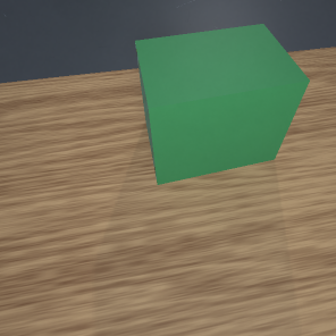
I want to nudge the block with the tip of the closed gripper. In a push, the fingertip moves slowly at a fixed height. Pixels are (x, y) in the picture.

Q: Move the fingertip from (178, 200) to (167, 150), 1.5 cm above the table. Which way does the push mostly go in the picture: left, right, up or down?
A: up

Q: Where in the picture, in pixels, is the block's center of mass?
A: (210, 104)

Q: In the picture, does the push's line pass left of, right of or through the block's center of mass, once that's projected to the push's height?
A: Left of it

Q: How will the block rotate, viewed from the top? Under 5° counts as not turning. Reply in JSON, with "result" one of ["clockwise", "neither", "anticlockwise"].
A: {"result": "clockwise"}
